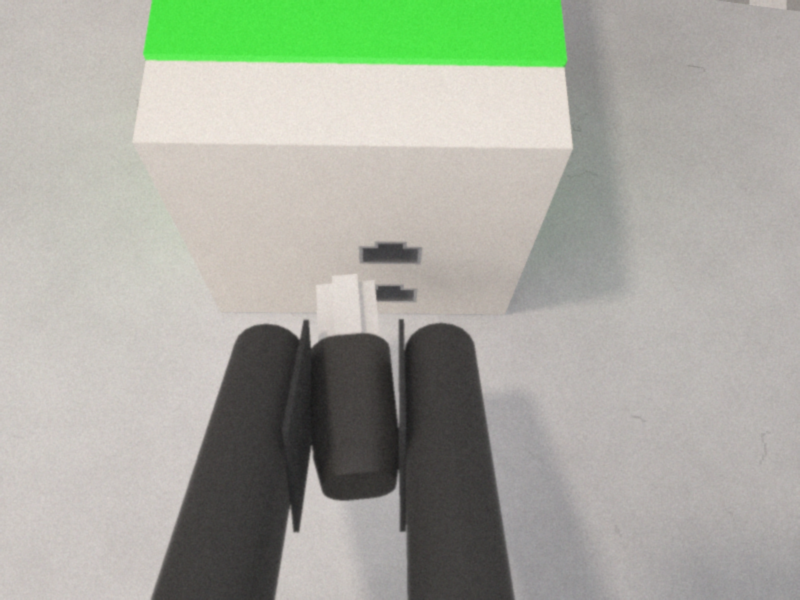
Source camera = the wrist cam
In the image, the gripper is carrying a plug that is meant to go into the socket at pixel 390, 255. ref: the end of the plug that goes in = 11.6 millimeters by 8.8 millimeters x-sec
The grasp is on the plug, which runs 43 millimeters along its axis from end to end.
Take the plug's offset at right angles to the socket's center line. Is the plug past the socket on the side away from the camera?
No
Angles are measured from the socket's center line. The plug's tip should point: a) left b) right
b
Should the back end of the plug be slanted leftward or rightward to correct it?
It should be slanted leftward.
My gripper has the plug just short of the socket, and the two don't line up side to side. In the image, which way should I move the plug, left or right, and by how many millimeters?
Right, 9 mm
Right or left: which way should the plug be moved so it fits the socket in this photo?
right
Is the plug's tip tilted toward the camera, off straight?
No.
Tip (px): (346, 292)
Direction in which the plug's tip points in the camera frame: [-0.10, -0.76, 0.65]
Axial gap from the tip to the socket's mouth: 11 mm
